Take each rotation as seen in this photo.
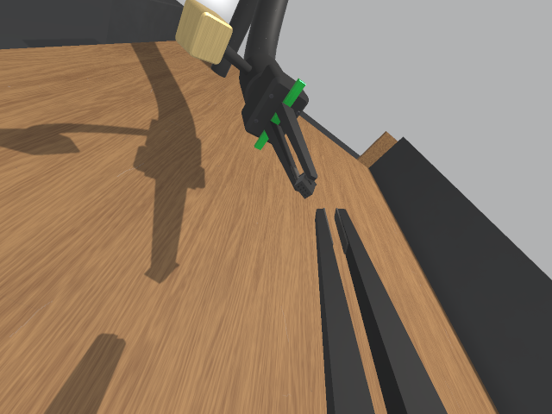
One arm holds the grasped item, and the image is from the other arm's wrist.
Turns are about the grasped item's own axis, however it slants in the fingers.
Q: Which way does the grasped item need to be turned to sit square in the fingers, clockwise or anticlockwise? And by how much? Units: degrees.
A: 13.4° anticlockwise
